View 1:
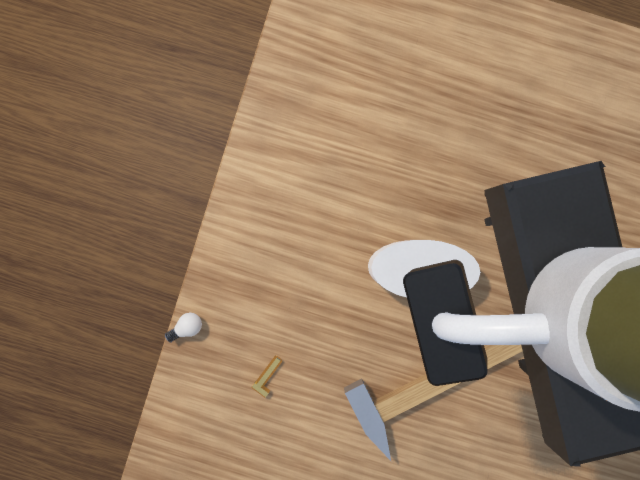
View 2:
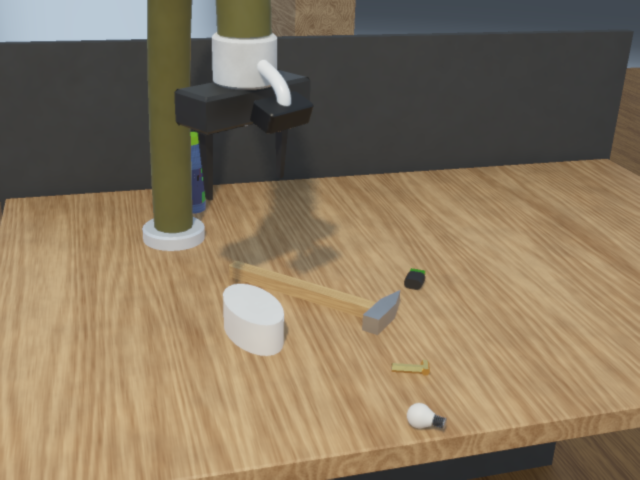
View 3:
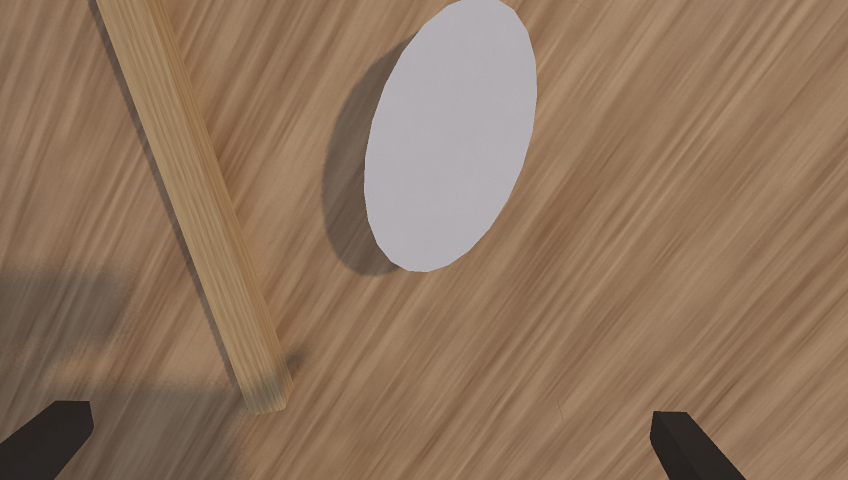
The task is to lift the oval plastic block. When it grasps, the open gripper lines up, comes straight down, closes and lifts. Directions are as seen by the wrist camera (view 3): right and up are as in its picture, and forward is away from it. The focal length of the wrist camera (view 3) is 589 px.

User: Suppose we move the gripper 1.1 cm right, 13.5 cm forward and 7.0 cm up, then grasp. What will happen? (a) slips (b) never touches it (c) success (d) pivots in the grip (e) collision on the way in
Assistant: c

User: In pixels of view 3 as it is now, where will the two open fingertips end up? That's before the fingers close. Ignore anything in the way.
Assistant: (303, 147) and (549, 150)

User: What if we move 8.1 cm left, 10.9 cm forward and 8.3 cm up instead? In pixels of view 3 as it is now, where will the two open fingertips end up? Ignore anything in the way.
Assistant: (39, 100) and (314, 103)

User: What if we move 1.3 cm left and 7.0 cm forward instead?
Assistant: (180, 345) and (517, 351)

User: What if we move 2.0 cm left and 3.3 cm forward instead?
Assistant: (85, 374) and (511, 381)
